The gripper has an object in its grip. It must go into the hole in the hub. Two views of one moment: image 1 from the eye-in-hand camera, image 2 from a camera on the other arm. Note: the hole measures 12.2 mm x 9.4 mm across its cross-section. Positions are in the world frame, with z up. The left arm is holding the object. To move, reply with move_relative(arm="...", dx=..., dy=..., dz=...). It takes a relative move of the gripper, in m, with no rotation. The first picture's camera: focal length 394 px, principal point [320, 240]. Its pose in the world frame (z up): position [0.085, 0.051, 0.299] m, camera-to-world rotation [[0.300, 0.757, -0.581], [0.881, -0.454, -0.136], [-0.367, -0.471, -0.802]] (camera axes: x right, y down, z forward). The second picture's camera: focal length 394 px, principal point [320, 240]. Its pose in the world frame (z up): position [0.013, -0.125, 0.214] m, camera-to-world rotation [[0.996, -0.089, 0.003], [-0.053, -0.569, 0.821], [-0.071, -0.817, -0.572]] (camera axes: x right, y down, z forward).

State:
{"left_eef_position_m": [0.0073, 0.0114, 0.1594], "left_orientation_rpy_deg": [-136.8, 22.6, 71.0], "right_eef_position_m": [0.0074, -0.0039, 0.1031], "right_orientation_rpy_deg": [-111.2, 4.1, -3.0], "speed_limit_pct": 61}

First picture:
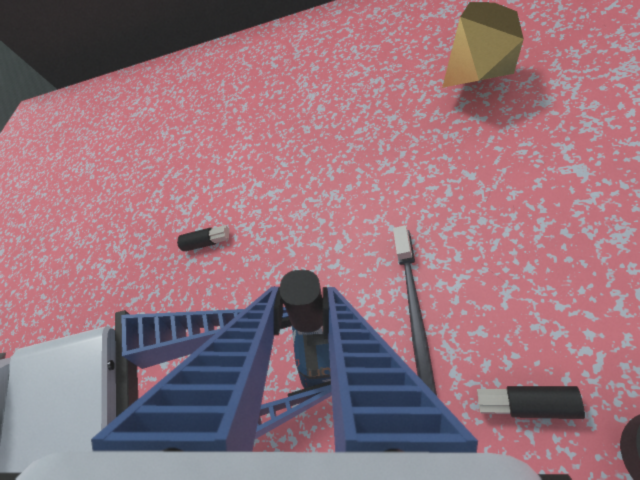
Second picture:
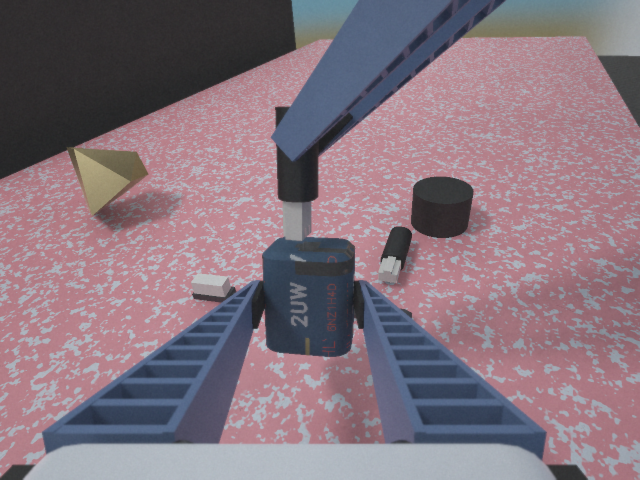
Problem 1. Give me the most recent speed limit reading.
61%
